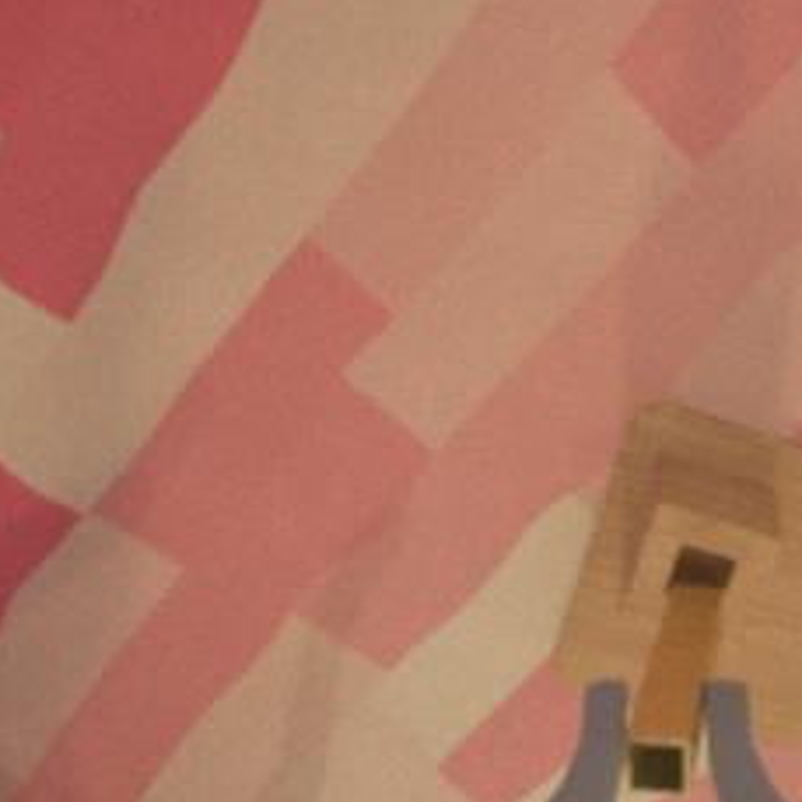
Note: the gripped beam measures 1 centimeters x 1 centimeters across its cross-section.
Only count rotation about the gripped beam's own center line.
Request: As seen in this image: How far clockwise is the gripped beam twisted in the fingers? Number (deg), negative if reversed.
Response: 0

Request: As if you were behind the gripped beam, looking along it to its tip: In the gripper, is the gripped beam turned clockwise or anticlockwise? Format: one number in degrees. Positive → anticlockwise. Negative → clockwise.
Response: 0
